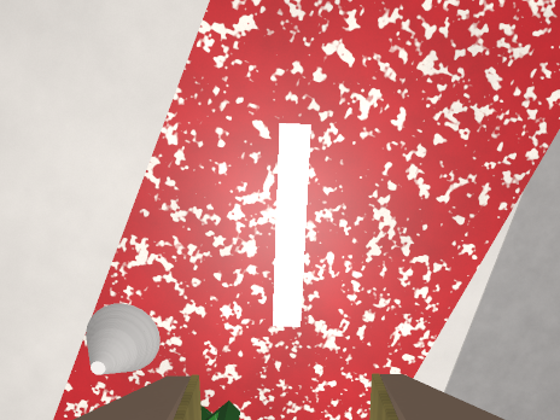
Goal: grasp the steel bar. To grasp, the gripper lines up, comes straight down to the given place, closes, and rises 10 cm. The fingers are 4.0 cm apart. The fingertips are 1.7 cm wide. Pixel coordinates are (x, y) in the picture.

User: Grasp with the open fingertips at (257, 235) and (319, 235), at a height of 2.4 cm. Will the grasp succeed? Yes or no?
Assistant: Yes
